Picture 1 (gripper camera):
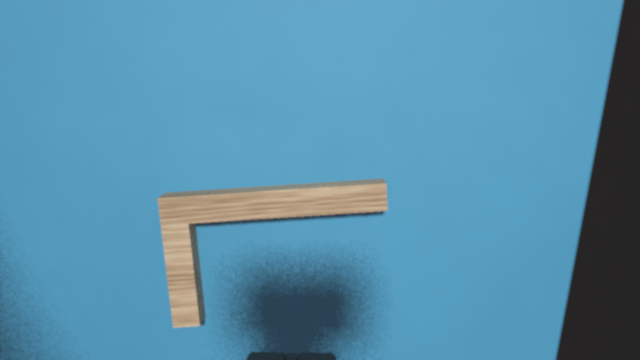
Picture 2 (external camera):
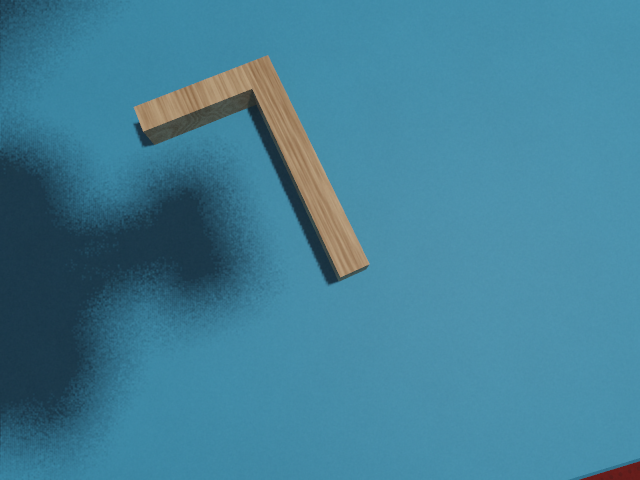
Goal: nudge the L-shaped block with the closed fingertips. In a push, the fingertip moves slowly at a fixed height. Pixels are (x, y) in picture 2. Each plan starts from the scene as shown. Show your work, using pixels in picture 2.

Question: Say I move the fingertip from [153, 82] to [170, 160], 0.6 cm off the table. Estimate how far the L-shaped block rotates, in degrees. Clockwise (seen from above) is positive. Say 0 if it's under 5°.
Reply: Center of mass: [267, 145]
Looking along the push, its line passes 4.8 cm right of the center of mass.
Pushing on the right turns it counterclockwise.
Answer: -27

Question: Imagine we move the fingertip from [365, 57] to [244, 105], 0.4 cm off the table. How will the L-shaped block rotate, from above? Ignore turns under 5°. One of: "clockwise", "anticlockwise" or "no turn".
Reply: Center of mass: [267, 145]
Looking along the push, its line passes 2.7 cm right of the center of mass.
Pushing on the right turns it counterclockwise.
Answer: anticlockwise

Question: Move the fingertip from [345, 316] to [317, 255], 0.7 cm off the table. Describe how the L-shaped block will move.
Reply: Center of mass: [267, 145]
The line of the push goes through the center of mass.
That leaves almost no lever to turn it.
Answer: It slides along with almost no turn.

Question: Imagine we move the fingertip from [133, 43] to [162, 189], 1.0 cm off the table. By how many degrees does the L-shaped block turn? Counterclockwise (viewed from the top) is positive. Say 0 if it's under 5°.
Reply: Center of mass: [267, 145]
Looking along the push, its line passes 5.4 cm right of the center of mass.
Pushing on the right turns it counterclockwise.
Answer: 37

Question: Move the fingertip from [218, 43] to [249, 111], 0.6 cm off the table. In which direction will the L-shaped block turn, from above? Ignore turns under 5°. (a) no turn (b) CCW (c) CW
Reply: Center of mass: [267, 145]
Looking along the push, its line passes 0.1 cm right of the center of mass.
That leaves almost no lever to turn it.
Answer: a

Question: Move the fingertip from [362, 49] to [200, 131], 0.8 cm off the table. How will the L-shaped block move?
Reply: Center of mass: [267, 145]
Looking along the push, its line passes 2.3 cm right of the center of mass.
Pushing on the right turns it counterclockwise.
Answer: It slides, and turns counterclockwise by about 40° (seen from above).

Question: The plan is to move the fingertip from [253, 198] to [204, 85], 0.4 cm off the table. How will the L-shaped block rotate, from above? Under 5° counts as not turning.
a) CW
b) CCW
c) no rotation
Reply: Center of mass: [267, 145]
Looking along the push, its line passes 1.7 cm left of the center of mass.
Pushing on the left turns it clockwise.
Answer: a

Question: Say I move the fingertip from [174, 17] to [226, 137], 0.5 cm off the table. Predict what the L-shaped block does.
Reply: Center of mass: [267, 145]
Looking along the push, its line passes 1.7 cm right of the center of mass.
Pushing on the right turns it counterclockwise.
Answer: It slides, and turns counterclockwise by about 10° (seen from above).
